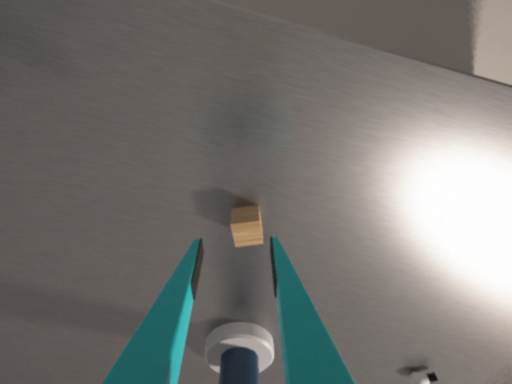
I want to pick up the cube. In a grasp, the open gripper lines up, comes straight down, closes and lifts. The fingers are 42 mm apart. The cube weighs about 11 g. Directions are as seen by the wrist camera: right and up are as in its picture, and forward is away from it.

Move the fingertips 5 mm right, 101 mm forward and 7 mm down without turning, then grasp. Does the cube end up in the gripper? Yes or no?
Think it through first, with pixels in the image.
Open fingertips: [227, 234] and [270, 233]
Their height above the table: 15 mm
Way in: clear.
The fingers overlap it by 12 mm from their tips.
Width at the pads: 27 mm
Once gripped, the pads press on it head-on.
Weight: about 11 g
Center of mass: [247, 225], 10 mm horizontally from the middle of where it's gripped
The pads can hold that.
Answer: Yes
